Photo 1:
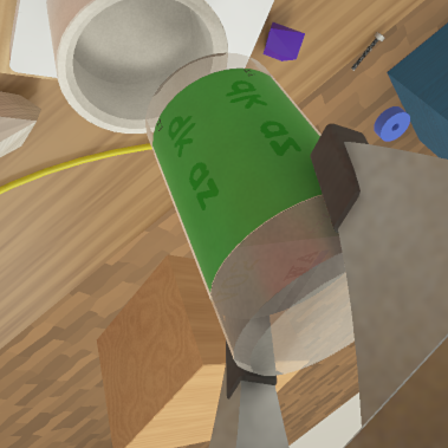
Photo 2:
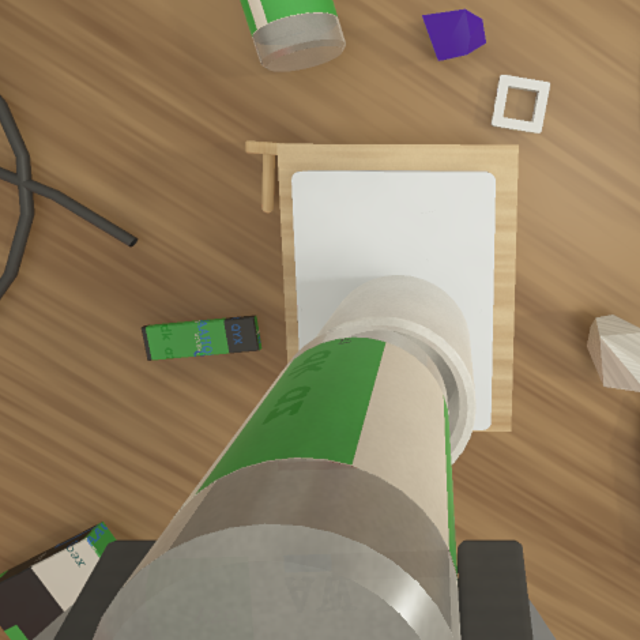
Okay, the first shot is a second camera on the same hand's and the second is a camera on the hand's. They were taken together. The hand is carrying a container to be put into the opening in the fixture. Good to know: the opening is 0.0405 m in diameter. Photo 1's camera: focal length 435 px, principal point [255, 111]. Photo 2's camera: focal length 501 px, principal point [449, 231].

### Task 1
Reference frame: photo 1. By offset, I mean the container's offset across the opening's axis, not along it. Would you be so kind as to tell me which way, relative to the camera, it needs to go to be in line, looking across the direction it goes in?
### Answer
Toward the camera
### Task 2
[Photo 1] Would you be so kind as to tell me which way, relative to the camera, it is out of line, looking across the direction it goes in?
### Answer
Away from the camera
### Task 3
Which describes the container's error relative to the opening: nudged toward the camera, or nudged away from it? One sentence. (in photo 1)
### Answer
It's nudged away from the camera.
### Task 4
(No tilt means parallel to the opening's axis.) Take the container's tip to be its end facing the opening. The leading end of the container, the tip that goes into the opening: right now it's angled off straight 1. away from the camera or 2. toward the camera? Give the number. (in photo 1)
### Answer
2
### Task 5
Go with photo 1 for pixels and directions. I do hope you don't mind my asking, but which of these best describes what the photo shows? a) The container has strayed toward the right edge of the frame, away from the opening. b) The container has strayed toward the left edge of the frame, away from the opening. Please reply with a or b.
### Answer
a
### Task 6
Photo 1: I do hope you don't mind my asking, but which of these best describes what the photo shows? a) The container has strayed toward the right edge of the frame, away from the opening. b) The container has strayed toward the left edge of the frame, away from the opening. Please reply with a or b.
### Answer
a
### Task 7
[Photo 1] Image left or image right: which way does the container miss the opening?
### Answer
Image right
